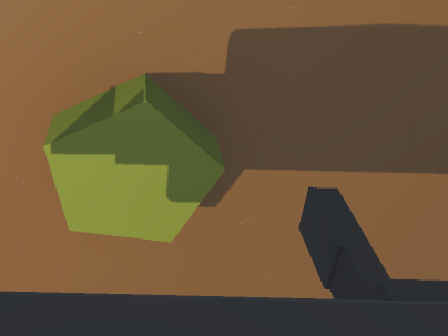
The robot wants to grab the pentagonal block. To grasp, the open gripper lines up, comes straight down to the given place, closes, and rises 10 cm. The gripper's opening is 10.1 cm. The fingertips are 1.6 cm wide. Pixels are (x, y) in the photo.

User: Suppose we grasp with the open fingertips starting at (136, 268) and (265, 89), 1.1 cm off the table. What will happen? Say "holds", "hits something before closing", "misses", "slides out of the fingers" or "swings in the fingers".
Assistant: holds
